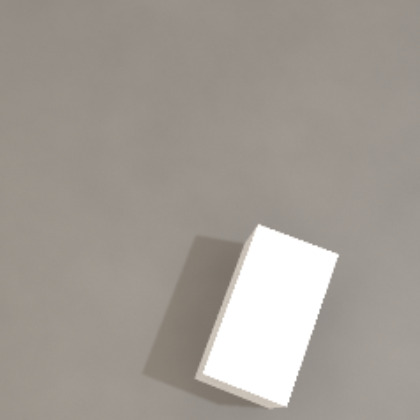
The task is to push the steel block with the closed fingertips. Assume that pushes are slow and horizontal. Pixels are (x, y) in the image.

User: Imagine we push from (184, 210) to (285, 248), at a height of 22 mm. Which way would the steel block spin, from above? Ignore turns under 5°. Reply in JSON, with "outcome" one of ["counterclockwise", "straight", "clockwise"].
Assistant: {"outcome": "clockwise"}
